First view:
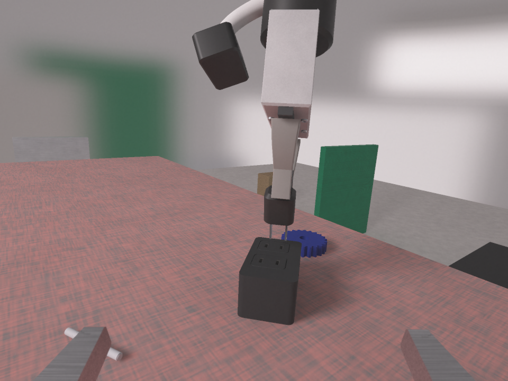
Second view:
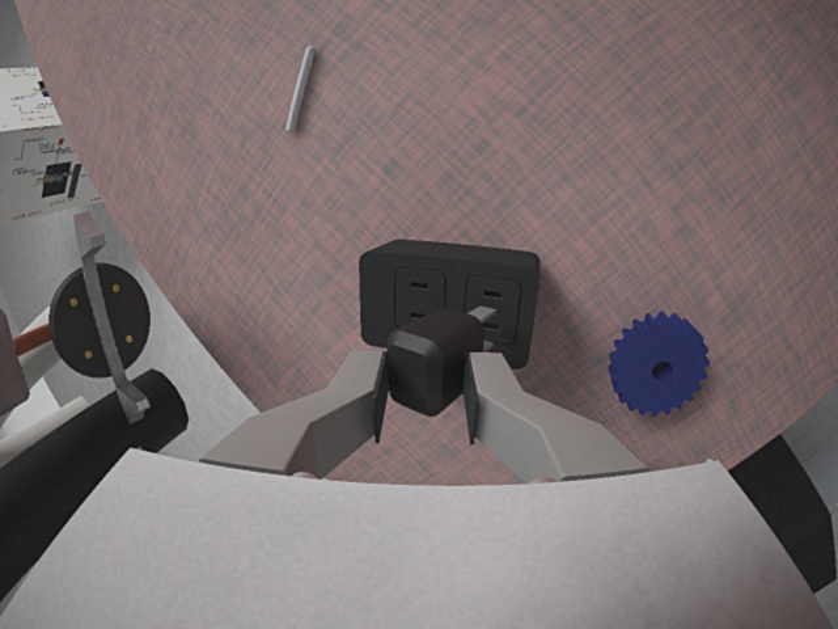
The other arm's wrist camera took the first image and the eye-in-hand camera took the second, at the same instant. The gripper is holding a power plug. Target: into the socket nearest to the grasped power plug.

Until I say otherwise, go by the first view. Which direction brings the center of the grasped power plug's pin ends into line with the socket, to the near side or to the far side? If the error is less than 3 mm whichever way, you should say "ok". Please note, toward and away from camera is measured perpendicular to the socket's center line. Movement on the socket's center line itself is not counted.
ok
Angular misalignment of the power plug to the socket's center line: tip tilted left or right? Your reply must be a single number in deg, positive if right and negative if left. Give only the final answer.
1
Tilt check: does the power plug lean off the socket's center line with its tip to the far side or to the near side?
far side
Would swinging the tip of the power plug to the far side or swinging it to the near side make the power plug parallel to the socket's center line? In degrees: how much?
near side, 18°
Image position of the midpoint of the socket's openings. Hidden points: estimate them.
(273, 246)
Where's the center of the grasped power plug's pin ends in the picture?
(278, 237)
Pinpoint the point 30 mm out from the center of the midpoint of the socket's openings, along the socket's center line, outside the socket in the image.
(276, 212)
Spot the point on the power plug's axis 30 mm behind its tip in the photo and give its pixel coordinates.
(279, 208)
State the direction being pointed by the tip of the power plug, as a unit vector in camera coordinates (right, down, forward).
[0.01, 0.85, 0.53]
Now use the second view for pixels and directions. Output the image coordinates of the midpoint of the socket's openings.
(491, 310)
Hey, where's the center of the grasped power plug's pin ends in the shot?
(487, 326)
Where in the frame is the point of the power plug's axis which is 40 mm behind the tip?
(422, 369)
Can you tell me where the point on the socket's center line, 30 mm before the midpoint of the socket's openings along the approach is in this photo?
(478, 342)
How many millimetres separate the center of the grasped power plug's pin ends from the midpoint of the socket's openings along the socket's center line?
8.1 mm
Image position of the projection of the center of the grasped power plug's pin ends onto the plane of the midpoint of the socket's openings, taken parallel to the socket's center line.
(490, 318)
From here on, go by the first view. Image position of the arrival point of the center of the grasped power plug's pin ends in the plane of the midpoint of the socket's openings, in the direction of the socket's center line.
(277, 246)
